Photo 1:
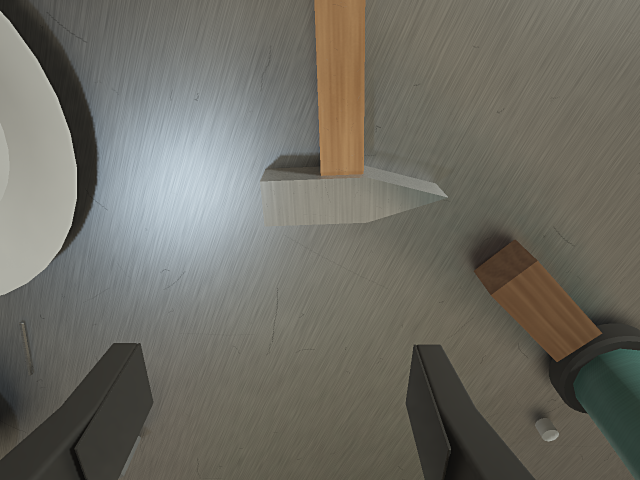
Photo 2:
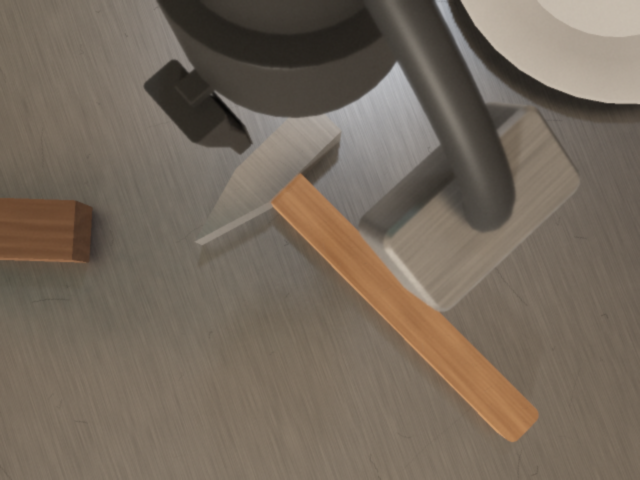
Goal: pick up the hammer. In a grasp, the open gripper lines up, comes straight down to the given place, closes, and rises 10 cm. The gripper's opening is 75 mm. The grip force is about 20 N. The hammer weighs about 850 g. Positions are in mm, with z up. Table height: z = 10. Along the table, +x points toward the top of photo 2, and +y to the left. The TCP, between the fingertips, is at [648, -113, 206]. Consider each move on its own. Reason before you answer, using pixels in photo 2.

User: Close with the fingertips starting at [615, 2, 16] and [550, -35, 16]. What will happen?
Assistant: Open fingertips: [143, 201] and [194, 293]
Their height above the table: 6 mm
Way in: clear.
Between the pads: nothing. They close 9 mm to the side of it.
Answer: The fingers miss it, and close on air.

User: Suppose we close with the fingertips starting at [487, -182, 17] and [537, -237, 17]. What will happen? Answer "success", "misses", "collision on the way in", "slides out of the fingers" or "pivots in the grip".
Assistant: Open fingertips: [404, 385] and [483, 312]
Their height above the table: 7 mm
Way in: clear.
The fingers overlap it by 16 mm from their tips.
Width at the pads: 29 mm
Once gripped, the pads press on it head-on.
Weight: about 850 g
Center of mass: [288, 184], 158 mm horizontally from the middle of where it's gripped
That's more twist than the pads can resist.
Answer: pivots in the grip
